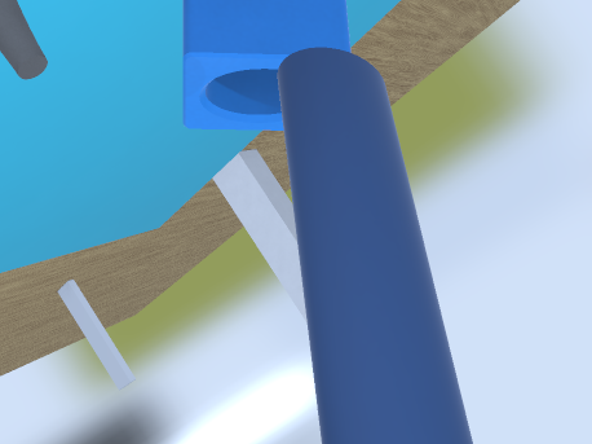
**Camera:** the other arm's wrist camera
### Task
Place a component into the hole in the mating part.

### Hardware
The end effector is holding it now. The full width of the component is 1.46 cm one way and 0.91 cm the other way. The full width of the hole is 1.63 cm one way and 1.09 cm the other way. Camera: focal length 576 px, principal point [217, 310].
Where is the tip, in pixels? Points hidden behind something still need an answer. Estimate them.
[331, 80]
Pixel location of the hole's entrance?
[260, 97]
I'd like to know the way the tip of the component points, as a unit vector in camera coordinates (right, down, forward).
[-0.04, -0.88, 0.47]
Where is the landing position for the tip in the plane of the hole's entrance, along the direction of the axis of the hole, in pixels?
[327, 28]
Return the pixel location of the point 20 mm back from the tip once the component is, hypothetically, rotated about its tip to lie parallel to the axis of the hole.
[343, 235]
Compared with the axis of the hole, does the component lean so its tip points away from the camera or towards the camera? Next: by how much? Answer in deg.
12° away
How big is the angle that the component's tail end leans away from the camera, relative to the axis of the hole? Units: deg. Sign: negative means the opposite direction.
-12
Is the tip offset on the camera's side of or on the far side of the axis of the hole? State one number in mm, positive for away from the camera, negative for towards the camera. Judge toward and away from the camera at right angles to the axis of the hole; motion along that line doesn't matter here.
-12.3
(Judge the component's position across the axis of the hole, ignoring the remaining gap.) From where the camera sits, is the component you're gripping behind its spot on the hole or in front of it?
In front
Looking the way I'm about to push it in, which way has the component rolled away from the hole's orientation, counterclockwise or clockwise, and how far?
Clockwise, 25°.
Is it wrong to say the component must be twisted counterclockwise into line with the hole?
No
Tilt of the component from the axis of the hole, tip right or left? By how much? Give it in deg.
3° left
